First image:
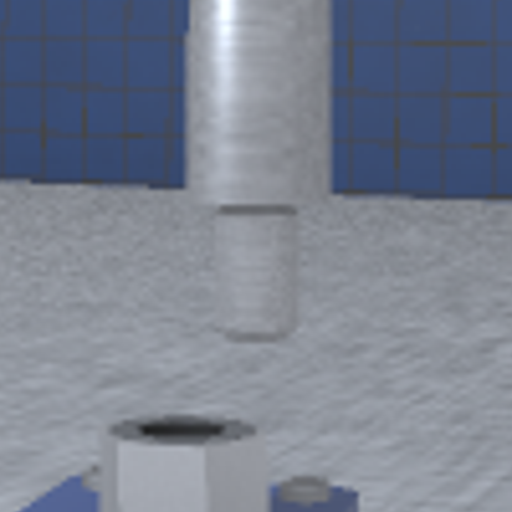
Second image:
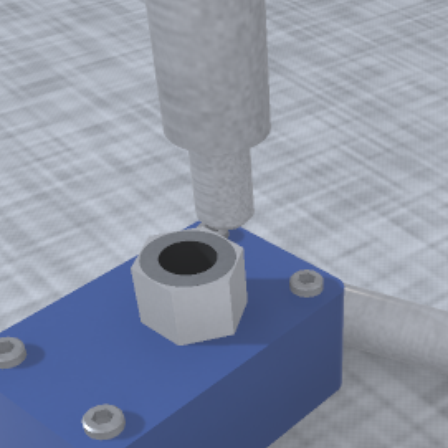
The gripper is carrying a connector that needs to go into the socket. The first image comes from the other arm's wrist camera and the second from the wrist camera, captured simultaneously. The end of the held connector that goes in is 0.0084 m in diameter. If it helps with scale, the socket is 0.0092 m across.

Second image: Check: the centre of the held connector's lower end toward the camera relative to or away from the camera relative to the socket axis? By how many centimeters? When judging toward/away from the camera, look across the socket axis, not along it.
Toward, 0.46 cm
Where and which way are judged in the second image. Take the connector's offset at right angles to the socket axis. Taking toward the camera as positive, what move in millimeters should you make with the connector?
-4.6 mm
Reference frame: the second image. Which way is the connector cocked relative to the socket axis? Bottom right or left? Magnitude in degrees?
0°
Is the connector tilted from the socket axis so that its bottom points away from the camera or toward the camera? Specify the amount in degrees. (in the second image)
0°
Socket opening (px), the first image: x=181, y=429
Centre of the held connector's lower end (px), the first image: x=257, y=338
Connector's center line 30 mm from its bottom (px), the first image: x=259, y=38
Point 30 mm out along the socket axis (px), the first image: x=181, y=131
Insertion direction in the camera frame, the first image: [-0.02, 1.00, 0.02]
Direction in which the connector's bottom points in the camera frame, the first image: [-0.01, 1.00, 0.01]
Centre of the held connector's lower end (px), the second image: x=225, y=219
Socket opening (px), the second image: x=188, y=257
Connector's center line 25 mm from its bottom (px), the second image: x=209, y=43
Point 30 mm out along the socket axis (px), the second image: x=162, y=64
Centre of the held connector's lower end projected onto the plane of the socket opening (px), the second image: x=230, y=272
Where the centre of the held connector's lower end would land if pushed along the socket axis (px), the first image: x=257, y=430
